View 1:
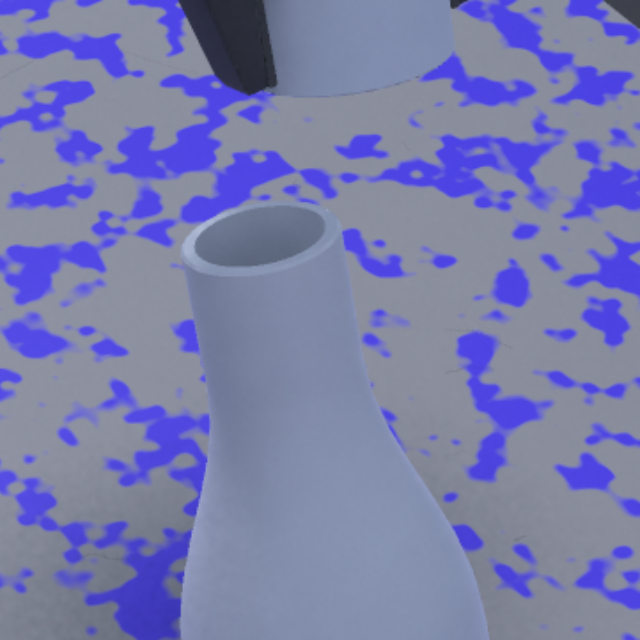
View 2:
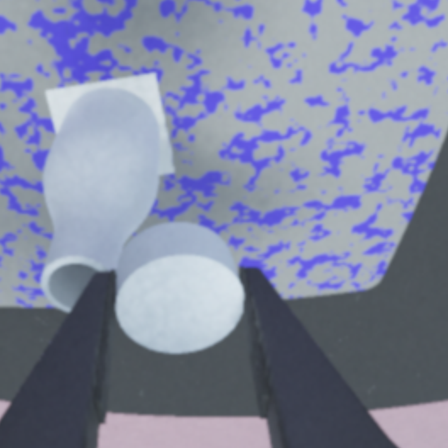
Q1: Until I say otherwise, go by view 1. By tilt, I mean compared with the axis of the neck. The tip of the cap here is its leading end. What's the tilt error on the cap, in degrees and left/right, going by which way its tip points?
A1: 2° left

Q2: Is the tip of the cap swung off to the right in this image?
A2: No.

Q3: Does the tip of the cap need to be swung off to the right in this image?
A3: Yes.

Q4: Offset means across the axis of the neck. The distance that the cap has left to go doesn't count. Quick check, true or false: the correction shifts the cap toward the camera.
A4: True

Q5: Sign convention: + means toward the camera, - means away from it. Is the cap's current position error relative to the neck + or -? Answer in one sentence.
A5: The error is -.

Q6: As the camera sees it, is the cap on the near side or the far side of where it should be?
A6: the far side

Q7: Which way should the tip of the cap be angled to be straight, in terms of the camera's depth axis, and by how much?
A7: Away from the camera, 4°

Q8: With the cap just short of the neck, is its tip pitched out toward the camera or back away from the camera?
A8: Out toward the camera

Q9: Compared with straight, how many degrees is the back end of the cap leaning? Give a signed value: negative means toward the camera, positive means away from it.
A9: +4°

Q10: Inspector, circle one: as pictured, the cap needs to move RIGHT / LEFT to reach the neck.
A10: Left

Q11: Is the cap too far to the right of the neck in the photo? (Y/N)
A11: Y

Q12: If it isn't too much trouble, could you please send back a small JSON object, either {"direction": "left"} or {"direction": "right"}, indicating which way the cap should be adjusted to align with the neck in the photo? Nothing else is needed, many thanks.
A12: {"direction": "left"}
